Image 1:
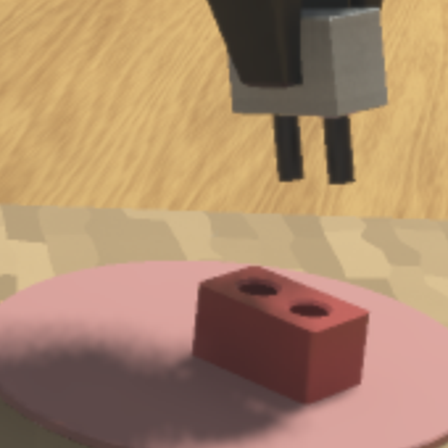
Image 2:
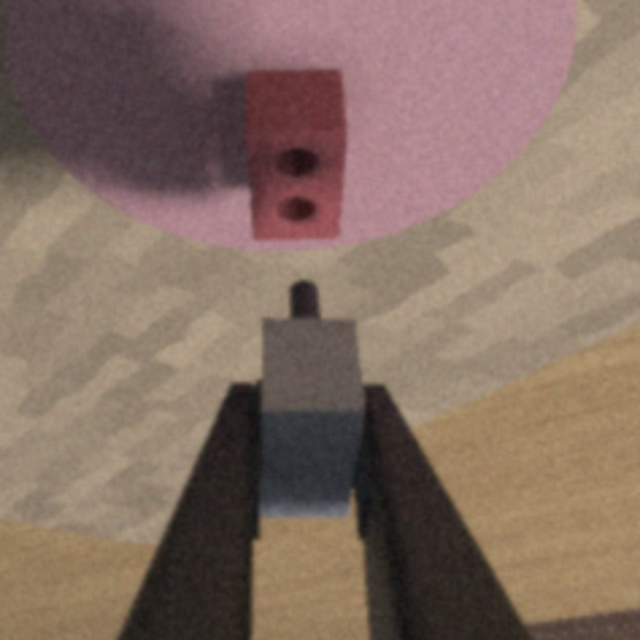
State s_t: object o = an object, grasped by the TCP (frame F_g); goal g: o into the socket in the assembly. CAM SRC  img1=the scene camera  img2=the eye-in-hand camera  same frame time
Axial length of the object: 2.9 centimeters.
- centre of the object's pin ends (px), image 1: [316, 180]
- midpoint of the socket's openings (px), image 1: [283, 297]
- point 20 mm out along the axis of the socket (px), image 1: [295, 190]
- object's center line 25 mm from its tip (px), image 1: [303, 38]
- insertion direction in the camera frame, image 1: [-0.12, 0.97, 0.21]
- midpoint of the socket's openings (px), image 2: [296, 190]
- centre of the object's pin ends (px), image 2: [302, 318]
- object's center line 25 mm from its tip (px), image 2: [307, 443]
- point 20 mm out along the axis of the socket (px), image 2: [300, 288]
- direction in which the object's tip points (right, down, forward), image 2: [-0.01, -0.73, 0.69]
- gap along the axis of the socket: 23.1 mm
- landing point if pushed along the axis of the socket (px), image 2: [297, 206]
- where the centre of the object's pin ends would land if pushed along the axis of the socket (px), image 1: [302, 304]
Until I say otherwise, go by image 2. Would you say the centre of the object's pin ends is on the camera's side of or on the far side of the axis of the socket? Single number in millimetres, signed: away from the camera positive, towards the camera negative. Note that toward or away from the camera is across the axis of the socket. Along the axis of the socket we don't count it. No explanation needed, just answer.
4.2
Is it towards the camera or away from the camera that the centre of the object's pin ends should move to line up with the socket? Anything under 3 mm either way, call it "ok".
towards
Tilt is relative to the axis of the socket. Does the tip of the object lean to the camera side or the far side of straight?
It leans to the far side, by 14°.
